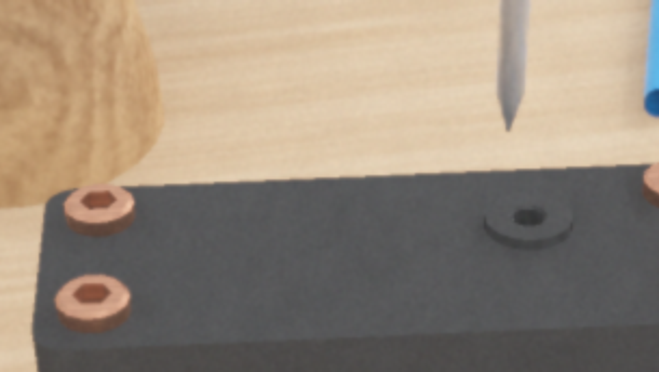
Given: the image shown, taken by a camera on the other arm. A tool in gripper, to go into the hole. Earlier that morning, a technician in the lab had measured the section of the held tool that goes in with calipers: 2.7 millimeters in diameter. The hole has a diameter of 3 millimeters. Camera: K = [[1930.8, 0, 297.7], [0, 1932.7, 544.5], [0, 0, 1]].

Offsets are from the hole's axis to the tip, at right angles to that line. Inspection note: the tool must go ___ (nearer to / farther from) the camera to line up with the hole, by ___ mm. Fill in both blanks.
Nearer to, 2.4 mm
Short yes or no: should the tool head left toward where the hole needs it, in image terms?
No
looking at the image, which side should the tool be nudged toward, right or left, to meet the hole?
right
